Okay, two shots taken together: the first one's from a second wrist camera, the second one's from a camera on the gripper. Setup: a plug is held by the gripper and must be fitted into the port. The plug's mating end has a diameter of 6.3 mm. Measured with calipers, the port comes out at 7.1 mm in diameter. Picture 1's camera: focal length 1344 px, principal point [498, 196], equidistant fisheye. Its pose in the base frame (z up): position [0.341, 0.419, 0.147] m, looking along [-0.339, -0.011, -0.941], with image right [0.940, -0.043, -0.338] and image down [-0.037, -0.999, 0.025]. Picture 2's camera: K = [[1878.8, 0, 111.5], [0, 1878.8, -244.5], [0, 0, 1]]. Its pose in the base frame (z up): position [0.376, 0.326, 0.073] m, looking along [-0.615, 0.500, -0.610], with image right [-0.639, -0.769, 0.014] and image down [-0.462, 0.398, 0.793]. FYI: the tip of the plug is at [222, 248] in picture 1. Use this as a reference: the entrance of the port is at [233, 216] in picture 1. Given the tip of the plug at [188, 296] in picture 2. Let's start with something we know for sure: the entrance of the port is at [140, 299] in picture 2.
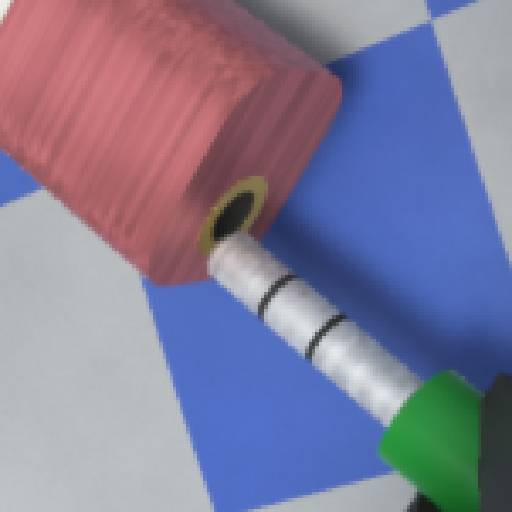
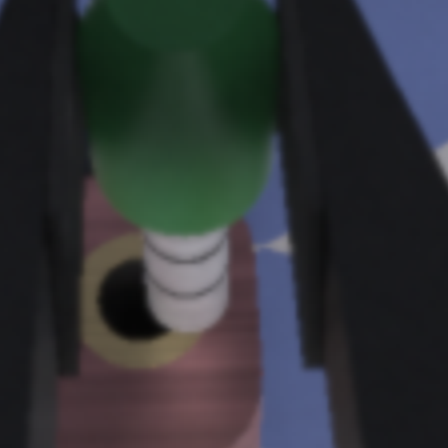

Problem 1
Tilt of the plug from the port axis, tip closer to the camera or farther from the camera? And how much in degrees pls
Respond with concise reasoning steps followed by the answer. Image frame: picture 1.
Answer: If it were straight, the plug would be seen about 67° from end-on
It's seen about 64° from end-on
Its tail end leans 67 - 64 = 3° closer to the camera, so its tip points farther from the camera
=> 3 degrees farther
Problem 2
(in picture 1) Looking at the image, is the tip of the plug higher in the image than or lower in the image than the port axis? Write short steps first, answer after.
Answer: Tip at [222, 248], port at [233, 216]
Gap along the axis ≈ 1.0 mm
Pushed straight in, it lands at [216, 243]
Its miss has a component of 31.7 px down in the image
Scale that way ≈ 8.76 px/mm
Offset = 31.7 / 8.76 = 3.6 mm
=> Lower
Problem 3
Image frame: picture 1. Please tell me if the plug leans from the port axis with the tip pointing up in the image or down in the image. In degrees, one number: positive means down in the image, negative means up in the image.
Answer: -1
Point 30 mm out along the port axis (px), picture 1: [434, 377]
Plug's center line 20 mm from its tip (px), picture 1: [348, 356]
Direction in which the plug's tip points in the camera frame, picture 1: [-0.76, -0.57, 0.32]
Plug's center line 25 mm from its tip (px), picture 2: [183, 177]
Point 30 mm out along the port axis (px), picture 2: [124, 131]
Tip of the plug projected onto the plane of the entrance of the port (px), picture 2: [188, 301]
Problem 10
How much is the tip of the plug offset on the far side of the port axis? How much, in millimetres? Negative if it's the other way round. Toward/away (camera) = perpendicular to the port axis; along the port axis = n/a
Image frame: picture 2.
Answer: -0.4
